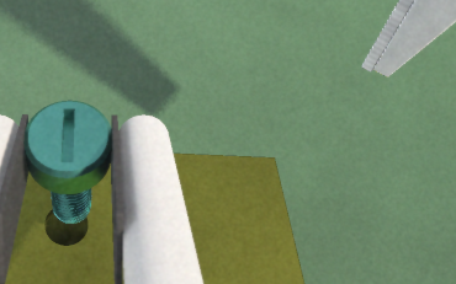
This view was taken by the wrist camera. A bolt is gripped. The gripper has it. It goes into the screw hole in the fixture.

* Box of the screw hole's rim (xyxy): [44, 204, 88, 245]
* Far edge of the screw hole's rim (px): (69, 204)
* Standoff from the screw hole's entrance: 8.8 mm
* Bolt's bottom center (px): (71, 205)
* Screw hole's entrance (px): (66, 224)
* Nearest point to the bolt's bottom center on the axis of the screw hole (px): (69, 204)
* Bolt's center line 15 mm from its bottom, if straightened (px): (77, 166)
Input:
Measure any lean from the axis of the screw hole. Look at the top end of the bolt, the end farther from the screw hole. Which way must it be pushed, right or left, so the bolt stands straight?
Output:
Right
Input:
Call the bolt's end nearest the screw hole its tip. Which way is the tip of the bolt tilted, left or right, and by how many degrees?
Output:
Right, 5 degrees
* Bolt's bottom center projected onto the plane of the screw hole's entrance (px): (69, 226)
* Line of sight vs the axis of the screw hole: 26 deg
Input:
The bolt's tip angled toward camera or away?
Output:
away
